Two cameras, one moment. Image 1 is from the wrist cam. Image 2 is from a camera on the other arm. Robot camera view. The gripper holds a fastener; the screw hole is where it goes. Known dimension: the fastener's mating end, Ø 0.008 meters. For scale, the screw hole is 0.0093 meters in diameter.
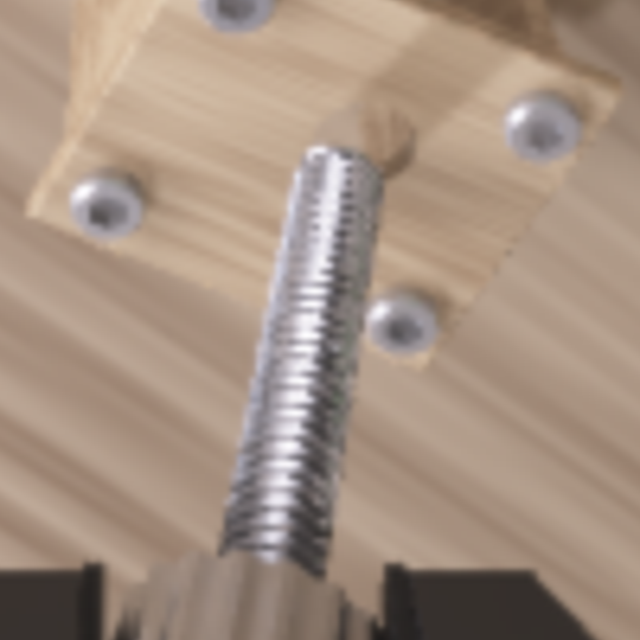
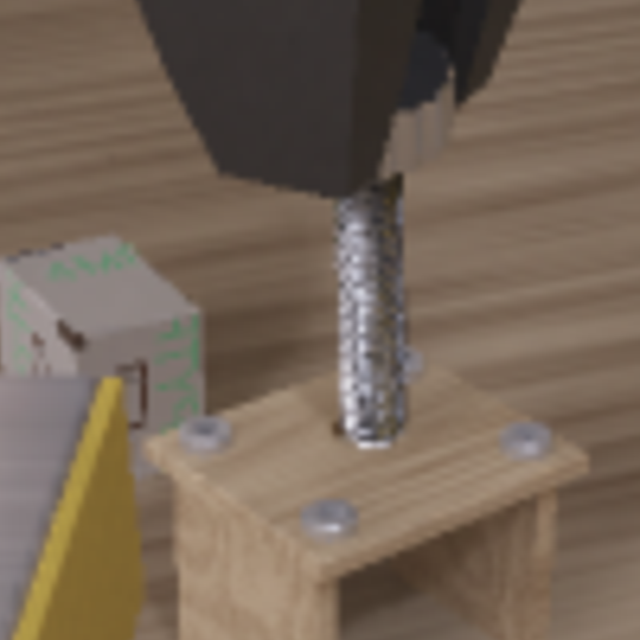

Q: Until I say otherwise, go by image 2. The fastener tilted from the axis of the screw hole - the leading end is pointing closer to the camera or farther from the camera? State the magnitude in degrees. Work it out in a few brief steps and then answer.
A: If it were straight, the fastener would be seen about 61° from end-on
It's seen about 47° from end-on
Its tail end leans 61 - 47 = 14° closer to the camera, so its leading end points farther from the camera
Final answer: farther, 14°

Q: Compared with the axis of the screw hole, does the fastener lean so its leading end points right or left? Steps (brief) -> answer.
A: Leading end at (375, 427)
30 mm back along its center line: (370, 235)
If it were straight, that would be at (378, 203)
The difference has a component of 7.9 px left
At about 8.69 px/mm, that's 7.9 / 8.69 = 0.9 mm
Its tail end leans asin(0.9 / 30) = 2° that way, so its leading end points right
Final answer: right

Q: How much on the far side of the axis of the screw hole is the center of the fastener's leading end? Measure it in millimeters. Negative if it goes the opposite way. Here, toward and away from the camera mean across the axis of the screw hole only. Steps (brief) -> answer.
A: Image 2: leading end at (375, 427), screw hole at (368, 429)
Image 1: leading end at (341, 176), screw hole at (364, 144)
Let g be the gap along the axis, d the offset away from image 2's camera, and s the offset to the right in image 2
s ≈ 0.8 mm
In image 2 it looks 0.3 mm out along the axis: 0.87 g + 0.49 d = 0.3
In image 1 it looks -2.6 mm across the axis (right is positive): 0.97 d + 0.24 s = -2.6
Solving: g = 2.0 mm, d = -2.9 mm
Final answer: -2.9
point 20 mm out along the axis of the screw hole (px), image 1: (394, 308)
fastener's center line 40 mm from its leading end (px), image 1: (269, 579)
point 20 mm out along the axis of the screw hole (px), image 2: (370, 284)
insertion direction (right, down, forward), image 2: [-0.05, 0.85, 0.52]
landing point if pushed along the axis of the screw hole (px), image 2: (375, 440)
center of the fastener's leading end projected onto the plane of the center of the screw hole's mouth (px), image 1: (338, 162)
